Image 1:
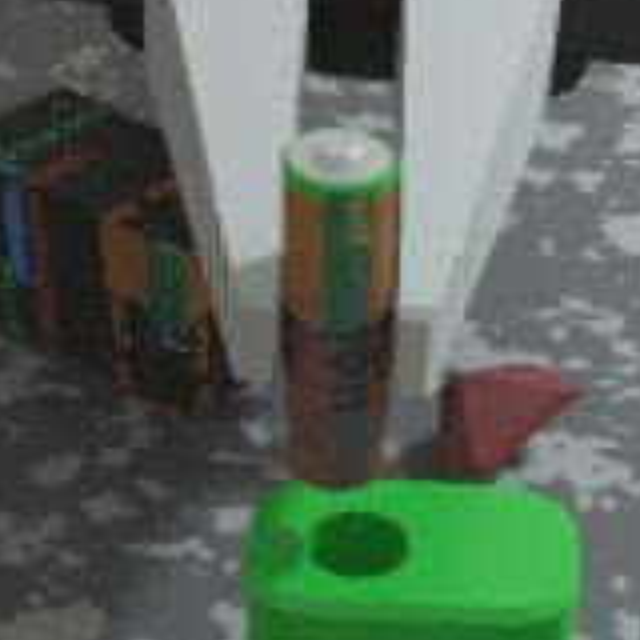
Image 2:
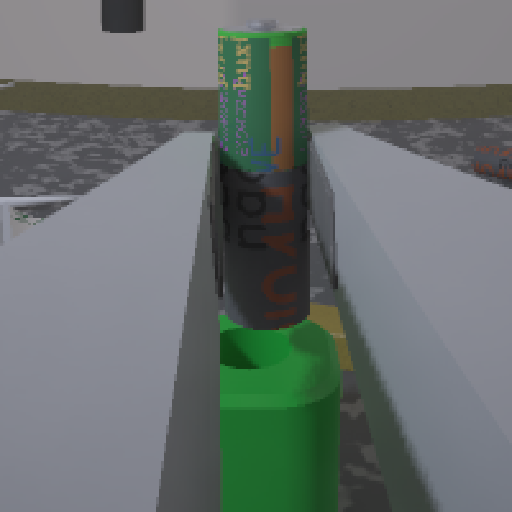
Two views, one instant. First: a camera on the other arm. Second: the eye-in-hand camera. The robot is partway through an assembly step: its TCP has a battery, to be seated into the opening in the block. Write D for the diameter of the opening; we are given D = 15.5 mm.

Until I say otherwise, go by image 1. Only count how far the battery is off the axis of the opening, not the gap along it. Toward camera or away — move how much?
6 mm toward the camera.
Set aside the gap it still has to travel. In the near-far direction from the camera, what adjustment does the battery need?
Move it nearer the camera.
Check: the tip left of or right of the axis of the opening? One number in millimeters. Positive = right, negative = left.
-3
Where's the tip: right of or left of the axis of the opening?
left
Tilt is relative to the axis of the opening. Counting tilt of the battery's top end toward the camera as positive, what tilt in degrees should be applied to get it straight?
-2°
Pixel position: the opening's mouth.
(357, 544)
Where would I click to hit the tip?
(336, 461)
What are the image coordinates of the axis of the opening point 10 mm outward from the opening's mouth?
(358, 490)
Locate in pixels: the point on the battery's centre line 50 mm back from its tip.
(338, 155)
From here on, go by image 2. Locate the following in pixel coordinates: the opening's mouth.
(249, 347)
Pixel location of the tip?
(267, 313)
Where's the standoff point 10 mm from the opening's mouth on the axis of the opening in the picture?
(247, 301)
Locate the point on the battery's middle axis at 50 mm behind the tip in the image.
(262, 27)
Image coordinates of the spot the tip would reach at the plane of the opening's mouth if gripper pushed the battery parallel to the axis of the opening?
(268, 362)
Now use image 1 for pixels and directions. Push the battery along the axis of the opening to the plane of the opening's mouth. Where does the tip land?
(336, 518)
